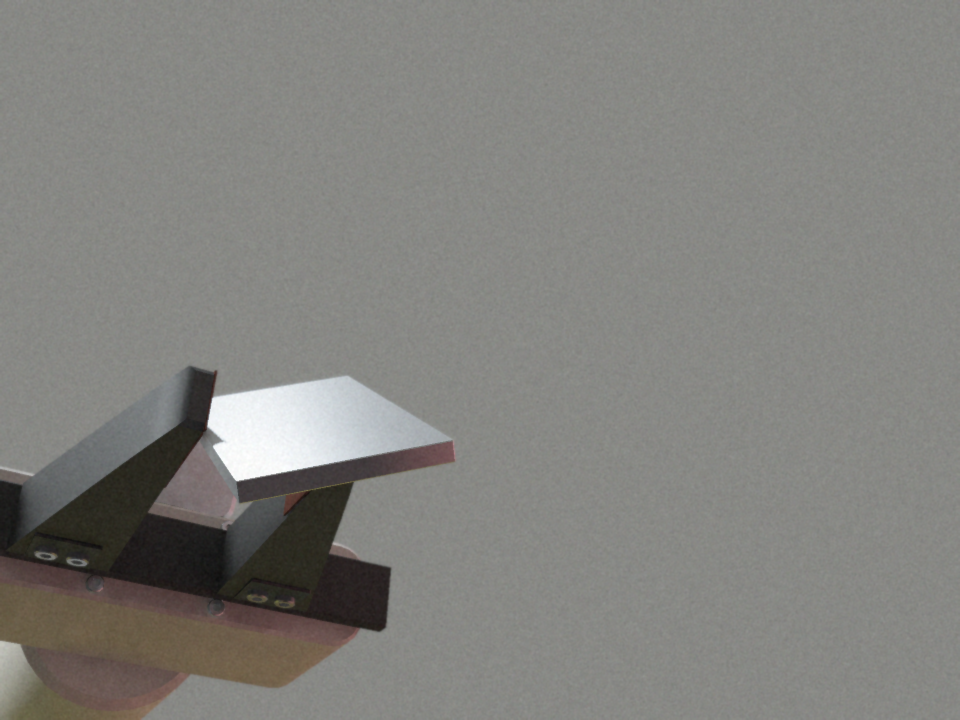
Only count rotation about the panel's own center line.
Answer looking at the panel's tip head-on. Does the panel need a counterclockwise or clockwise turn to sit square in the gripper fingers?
clockwise
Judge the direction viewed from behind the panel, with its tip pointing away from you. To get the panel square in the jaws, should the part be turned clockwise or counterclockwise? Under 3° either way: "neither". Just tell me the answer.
counterclockwise
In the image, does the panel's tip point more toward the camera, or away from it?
toward
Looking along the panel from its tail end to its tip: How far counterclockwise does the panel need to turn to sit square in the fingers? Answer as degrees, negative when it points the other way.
25
